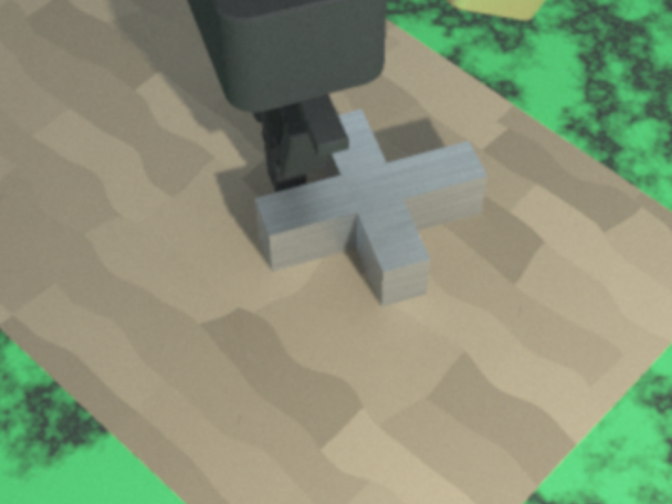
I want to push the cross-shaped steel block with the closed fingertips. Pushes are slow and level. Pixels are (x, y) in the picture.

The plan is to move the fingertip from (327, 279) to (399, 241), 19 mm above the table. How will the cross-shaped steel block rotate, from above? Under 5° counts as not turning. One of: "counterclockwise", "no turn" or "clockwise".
counterclockwise
